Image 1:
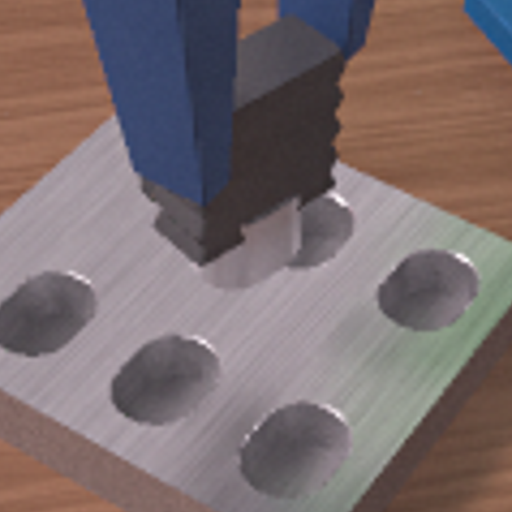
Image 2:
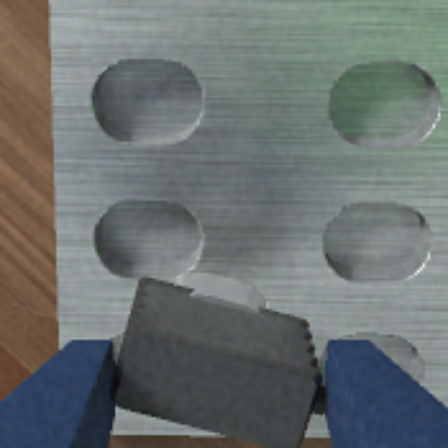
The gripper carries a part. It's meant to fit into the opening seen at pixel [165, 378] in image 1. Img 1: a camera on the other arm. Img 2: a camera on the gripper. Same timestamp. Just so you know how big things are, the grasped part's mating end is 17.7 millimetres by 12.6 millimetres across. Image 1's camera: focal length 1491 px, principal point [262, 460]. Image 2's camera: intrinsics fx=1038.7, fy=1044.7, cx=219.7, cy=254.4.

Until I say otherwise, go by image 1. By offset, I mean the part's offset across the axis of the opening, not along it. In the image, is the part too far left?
No

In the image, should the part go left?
Yes

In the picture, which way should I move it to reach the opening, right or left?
left

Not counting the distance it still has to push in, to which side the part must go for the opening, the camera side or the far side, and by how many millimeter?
To the camera side, 6.5 mm.

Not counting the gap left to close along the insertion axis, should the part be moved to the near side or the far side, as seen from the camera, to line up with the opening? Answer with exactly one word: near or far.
near

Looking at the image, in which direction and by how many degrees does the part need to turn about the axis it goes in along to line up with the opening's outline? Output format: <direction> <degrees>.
counterclockwise 15

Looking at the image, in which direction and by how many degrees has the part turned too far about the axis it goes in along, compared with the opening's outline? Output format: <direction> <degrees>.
clockwise 15

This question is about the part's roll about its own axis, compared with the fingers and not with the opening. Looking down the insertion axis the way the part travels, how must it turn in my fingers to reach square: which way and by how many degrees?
Counterclockwise, 16 degrees

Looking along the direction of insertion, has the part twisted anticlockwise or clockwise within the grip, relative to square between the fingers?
clockwise
